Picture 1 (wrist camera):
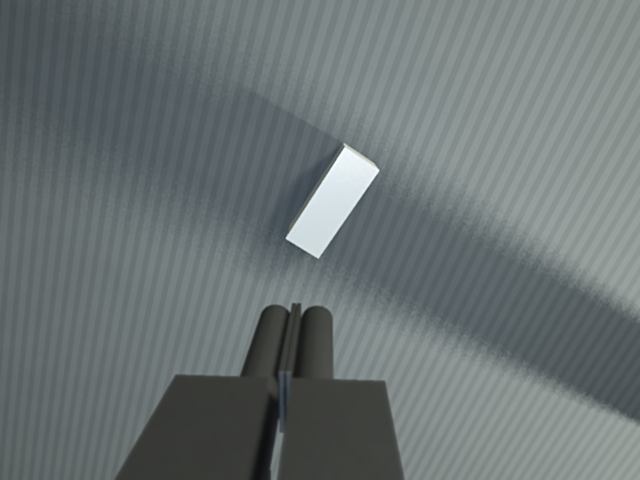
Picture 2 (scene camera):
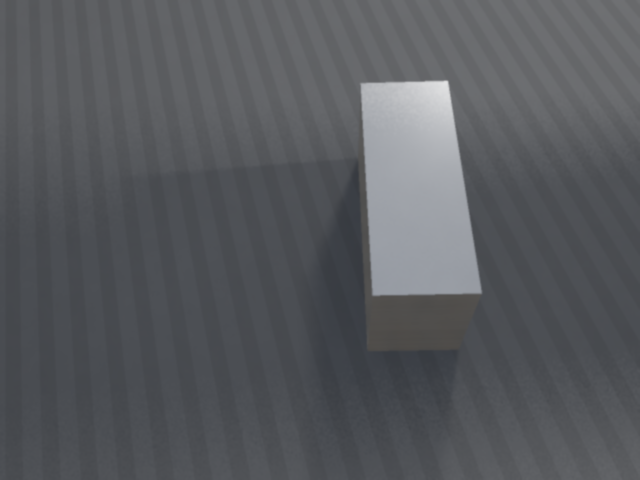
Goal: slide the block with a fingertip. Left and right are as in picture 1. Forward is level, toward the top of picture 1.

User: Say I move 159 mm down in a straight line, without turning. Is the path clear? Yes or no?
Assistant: No
